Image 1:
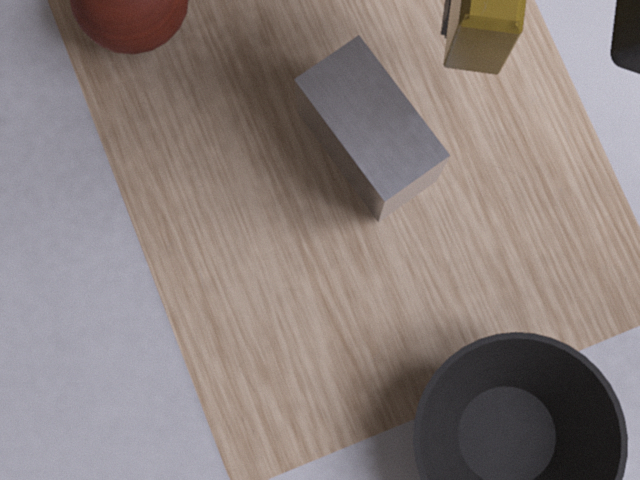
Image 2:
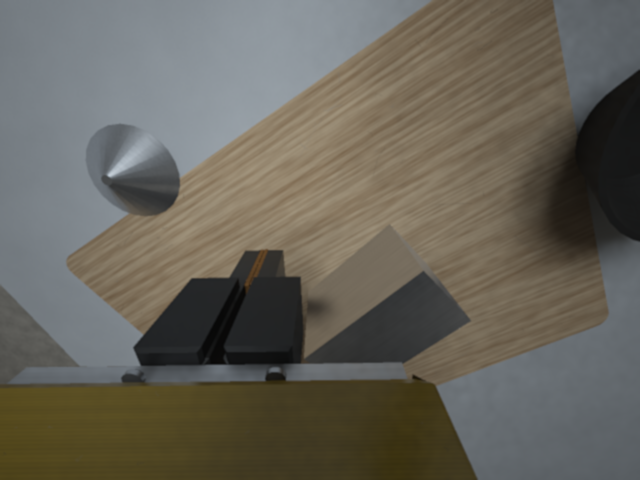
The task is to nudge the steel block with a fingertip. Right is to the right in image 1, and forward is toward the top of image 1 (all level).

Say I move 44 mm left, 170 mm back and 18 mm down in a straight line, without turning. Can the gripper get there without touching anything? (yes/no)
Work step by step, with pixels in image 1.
Path of the gripper's tip: [461, 25] to [382, 339]
Height above the table: 52 mm to 34 mm
After 51 mm, a finger hits the steel block at [424, 120].
Answer: no
